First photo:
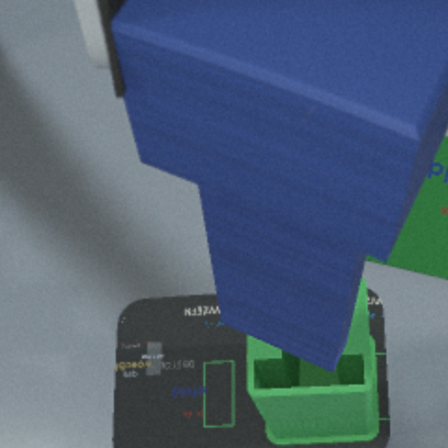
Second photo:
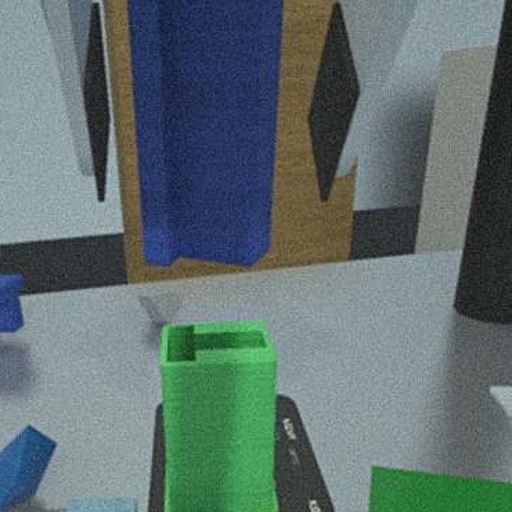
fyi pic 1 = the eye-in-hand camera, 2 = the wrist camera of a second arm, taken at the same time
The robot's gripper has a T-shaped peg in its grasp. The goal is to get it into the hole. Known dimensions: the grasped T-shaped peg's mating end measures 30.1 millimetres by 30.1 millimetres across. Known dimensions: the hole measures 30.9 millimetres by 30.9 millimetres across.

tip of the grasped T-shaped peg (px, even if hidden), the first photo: (302, 298)
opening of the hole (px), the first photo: (307, 334)
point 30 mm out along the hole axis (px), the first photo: (297, 294)
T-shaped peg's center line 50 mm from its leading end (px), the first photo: (309, 197)
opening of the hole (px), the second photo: (215, 340)
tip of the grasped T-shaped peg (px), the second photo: (213, 254)
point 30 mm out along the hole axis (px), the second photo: (213, 246)
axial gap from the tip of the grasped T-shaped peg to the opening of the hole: 28 mm
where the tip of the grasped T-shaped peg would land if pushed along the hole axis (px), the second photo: (215, 342)
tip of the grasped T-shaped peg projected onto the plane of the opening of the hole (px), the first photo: (311, 334)

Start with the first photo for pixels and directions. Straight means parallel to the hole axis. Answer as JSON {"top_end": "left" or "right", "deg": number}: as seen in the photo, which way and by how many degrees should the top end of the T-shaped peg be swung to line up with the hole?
{"top_end": "left", "deg": 7}

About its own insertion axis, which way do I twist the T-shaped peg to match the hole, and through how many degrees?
Counterclockwise, through 26 degrees.

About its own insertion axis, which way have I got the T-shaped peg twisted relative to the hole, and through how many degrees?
Clockwise, through 26 degrees.
